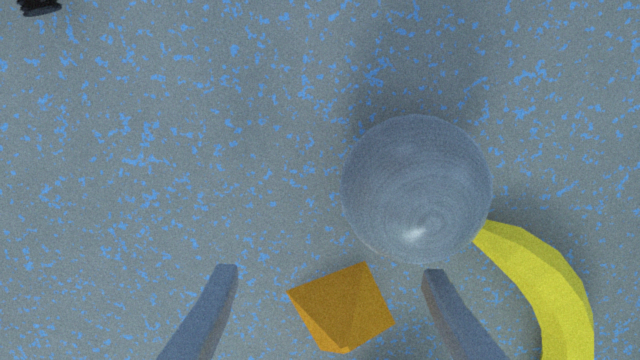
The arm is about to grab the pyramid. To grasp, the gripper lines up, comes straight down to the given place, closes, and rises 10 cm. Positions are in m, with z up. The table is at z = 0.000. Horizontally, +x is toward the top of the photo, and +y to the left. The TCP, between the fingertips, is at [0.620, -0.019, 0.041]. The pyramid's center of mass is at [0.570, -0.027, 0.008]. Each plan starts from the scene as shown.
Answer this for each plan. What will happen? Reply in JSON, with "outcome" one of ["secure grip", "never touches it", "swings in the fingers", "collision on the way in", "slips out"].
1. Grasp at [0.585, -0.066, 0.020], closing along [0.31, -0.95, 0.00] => {"outcome": "collision on the way in"}
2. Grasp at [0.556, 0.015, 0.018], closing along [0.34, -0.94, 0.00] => {"outcome": "collision on the way in"}
